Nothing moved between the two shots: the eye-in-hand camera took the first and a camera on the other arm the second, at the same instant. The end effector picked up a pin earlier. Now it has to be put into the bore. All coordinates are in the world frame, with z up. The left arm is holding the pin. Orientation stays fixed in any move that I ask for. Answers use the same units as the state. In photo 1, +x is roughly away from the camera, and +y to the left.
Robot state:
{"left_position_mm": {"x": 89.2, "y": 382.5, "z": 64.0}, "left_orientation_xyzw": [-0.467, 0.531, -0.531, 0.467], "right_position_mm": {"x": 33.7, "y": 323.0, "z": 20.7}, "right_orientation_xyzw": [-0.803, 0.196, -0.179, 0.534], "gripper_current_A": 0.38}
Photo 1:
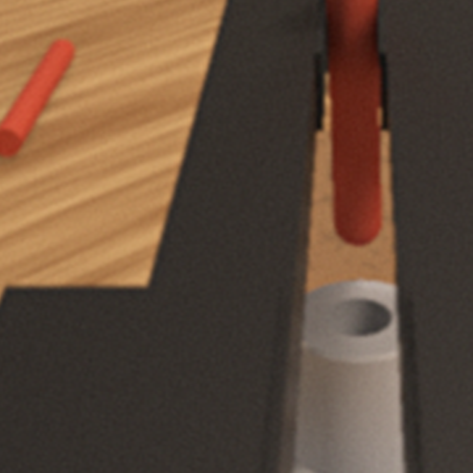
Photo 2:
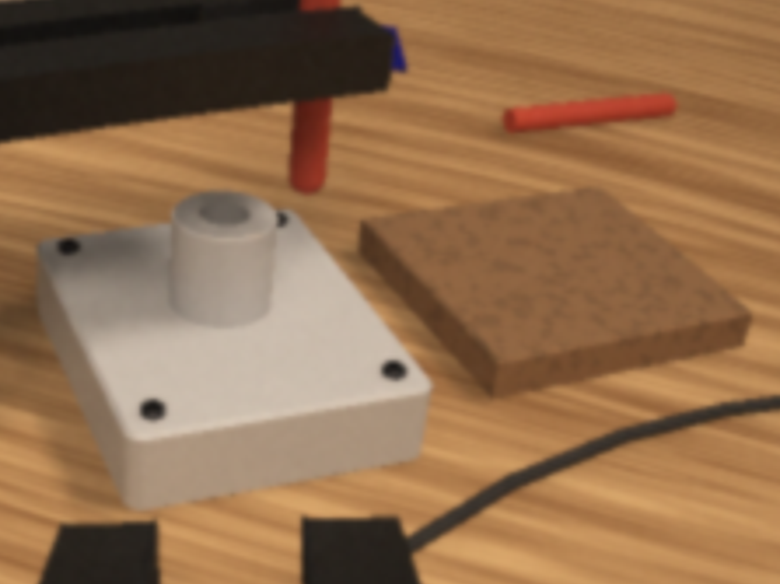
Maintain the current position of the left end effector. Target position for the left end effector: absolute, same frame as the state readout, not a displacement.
{"x": 89.2, "y": 382.5, "z": 64.0}
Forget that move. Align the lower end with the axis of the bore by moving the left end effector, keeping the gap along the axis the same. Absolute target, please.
{"x": 74.3, "y": 384.4, "z": 64.0}
